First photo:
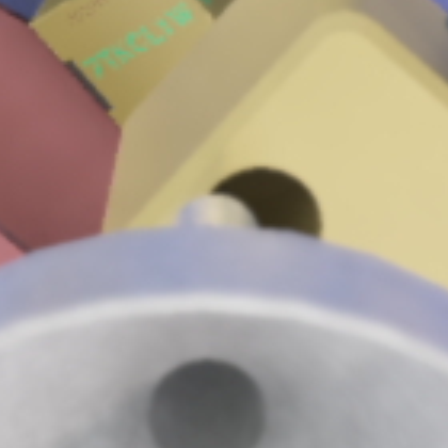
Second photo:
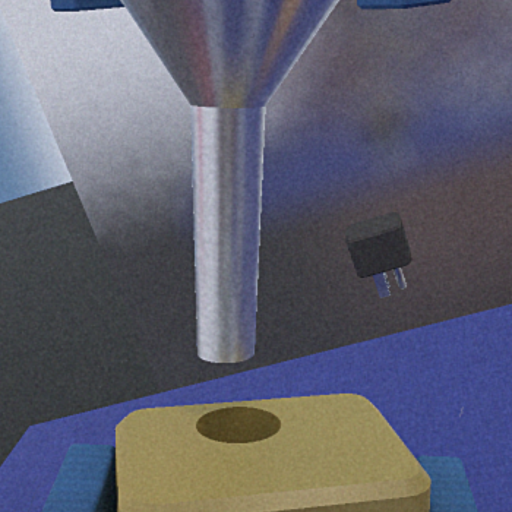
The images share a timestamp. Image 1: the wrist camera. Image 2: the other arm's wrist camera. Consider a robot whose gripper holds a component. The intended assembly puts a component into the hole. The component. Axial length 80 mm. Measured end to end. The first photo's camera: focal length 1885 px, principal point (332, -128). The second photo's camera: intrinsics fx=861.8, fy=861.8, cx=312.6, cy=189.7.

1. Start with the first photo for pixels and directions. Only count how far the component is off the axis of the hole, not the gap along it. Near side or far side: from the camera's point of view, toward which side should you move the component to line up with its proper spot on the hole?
Far side
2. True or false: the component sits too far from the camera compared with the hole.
False
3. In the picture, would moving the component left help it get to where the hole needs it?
No
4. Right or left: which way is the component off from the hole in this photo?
It's off to the left.
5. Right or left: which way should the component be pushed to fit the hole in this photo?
It should be pushed to the right.
